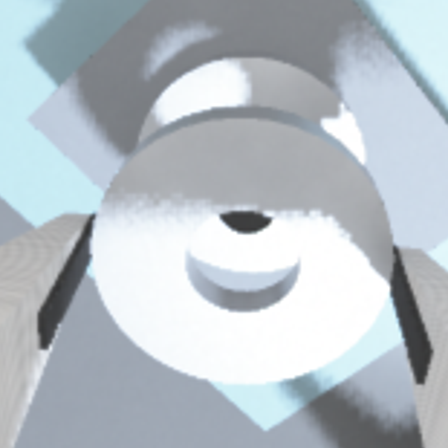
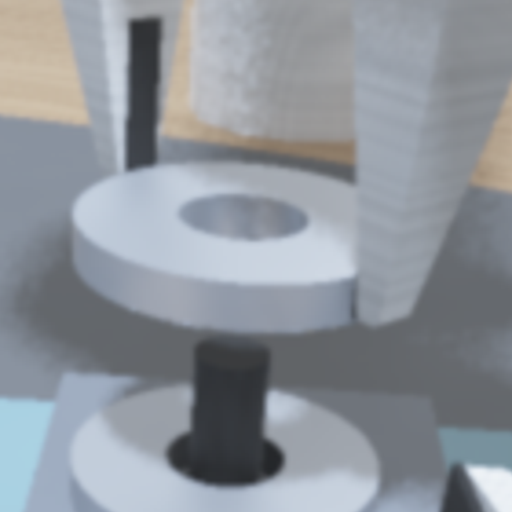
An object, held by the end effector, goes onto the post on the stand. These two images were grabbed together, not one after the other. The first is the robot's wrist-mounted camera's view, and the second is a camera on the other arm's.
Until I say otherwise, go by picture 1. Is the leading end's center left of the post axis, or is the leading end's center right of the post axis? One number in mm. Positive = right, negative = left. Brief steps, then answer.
Leading end at (244, 243), post at (246, 207)
Gap along the axis ≈ 13.1 mm
Pushed straight on, it lands at (248, 207)
Its miss has a component of 1.2 px right
Scale that way ≈ 5.92 px/mm
Offset = 1.2 / 5.92 = 0.2 mm
Answer: 0.2
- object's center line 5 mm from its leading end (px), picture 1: (243, 259)
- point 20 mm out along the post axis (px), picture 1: (241, 265)
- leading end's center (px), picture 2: (240, 261)
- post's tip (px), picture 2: (232, 351)
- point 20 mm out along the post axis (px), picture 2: (242, 211)
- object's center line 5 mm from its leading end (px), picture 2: (242, 225)
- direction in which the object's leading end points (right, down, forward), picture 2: [-0.04, 0.86, 0.50]
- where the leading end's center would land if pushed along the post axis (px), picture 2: (234, 352)
